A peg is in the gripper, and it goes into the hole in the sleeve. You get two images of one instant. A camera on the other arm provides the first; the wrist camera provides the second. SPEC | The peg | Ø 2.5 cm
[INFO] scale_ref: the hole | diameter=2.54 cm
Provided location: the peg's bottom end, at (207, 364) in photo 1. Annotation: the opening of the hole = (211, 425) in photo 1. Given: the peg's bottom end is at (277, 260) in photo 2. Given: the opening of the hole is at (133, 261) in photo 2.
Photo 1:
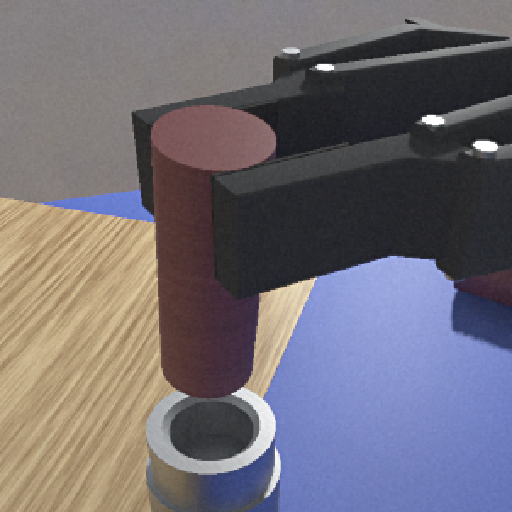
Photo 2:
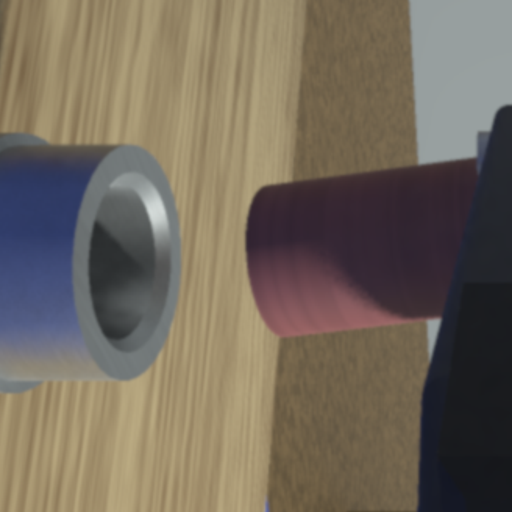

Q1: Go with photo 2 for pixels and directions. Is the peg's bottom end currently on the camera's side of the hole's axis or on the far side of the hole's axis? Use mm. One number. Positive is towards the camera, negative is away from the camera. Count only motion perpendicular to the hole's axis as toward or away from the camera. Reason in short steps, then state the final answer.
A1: Photo 2: tip at (277, 260), hole at (133, 261)
Photo 1: tip at (207, 364), hole at (211, 425)
Let g be the gap along the axis, d the offset away from photo 2's camera, and s the offset downward in photo 2
s ≈ -0.1 mm
In photo 2 it looks 21.6 mm out along the axis: 0.91 g + 0.42 d = 21.6
In photo 1 it looks -0.1 mm across the axis (right is positive): -0.99 d + 0.16 s = -0.1
Solving: g = 23.7 mm, d = 0.1 mm
Answer: -0.1

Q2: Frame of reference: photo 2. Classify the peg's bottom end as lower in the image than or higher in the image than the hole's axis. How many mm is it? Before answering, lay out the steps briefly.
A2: Tip at (277, 260), hole at (133, 261)
Gap along the axis ≈ 23.7 mm
Pushed straight in, it lands at (134, 261)
Its miss has a component of 0.9 px up in the image
Scale that way ≈ 6.12 px/mm
Offset = 0.9 / 6.12 = 0.1 mm
Answer: Higher, 0.1 mm

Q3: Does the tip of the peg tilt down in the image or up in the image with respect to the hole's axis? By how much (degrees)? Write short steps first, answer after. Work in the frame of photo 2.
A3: Tip at (277, 260)
30 mm back along its center line: (457, 237)
If it were straight, that would be at (460, 260)
The difference has a component of 22.1 px up in the image
At about 6.19 px/mm, that's 22.1 / 6.19 = 3.6 mm
Its rear end leans asin(3.6 / 30) = 7° that way, so its tip points down in the image
Answer: Down, 7°

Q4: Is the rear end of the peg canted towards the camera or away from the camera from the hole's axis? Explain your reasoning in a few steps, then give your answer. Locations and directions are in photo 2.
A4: If it were straight, the peg would be seen about 73° from end-on
It's seen about 69° from end-on
Its rear end leans 73 - 69 = 4° towards the camera, so its tip points away from the camera
Answer: Towards

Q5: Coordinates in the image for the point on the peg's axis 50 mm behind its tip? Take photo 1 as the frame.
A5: (212, 207)

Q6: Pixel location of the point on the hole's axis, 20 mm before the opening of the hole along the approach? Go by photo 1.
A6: (208, 373)

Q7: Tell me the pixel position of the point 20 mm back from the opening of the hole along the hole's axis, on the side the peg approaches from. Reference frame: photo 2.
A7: (255, 261)

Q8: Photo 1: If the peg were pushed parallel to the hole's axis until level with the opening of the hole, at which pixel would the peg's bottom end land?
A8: (210, 425)

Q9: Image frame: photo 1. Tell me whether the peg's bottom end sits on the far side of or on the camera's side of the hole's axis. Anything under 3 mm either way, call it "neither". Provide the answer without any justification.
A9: neither
